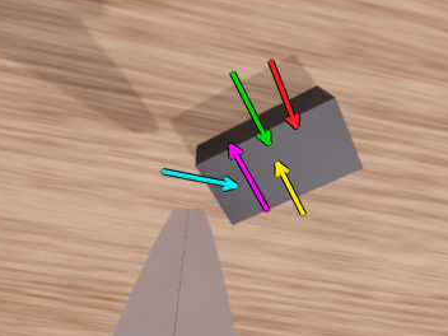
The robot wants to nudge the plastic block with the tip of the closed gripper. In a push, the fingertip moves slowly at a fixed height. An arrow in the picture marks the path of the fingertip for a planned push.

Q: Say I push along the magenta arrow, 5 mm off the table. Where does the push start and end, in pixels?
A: From (267, 209) to (231, 145)

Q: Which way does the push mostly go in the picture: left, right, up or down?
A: up

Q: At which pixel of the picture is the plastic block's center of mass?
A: (274, 156)

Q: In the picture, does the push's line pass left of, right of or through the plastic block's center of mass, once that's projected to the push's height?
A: Left of it

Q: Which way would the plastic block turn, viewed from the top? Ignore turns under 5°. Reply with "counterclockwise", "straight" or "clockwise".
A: clockwise
